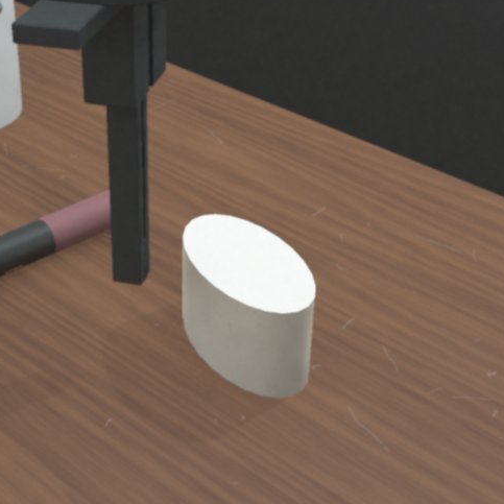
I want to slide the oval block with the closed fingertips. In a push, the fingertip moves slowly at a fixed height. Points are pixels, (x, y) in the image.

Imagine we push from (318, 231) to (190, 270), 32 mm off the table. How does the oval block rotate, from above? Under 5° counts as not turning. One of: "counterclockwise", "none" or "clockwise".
counterclockwise
